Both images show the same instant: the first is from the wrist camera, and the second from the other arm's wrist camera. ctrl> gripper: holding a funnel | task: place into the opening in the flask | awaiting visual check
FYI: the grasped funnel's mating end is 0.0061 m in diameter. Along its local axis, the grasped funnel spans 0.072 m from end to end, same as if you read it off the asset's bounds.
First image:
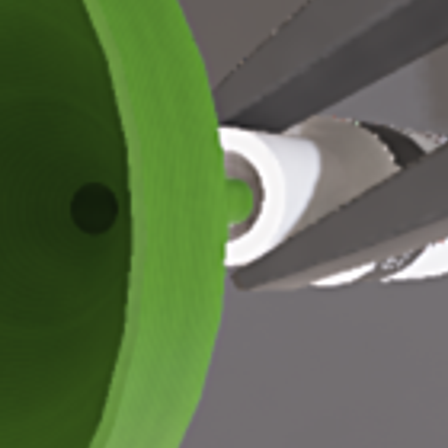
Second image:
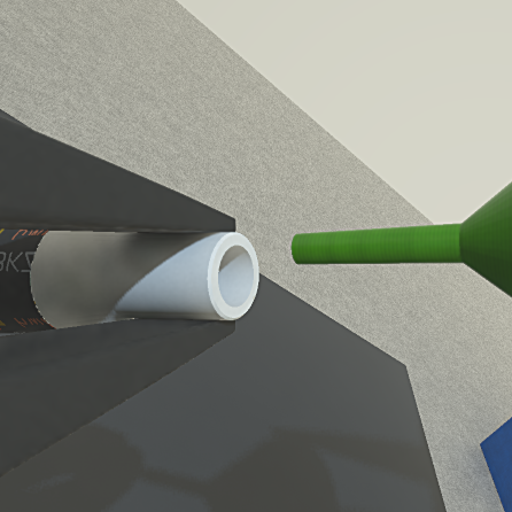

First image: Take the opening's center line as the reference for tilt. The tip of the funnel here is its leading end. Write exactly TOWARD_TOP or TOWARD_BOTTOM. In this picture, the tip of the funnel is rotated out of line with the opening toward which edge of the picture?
TOWARD_TOP

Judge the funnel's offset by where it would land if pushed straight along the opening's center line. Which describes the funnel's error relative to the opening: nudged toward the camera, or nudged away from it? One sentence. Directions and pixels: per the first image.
It's nudged toward the camera.

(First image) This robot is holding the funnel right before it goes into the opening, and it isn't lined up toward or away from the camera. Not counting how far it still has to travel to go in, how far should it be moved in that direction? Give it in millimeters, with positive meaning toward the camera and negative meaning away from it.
-8.4 mm
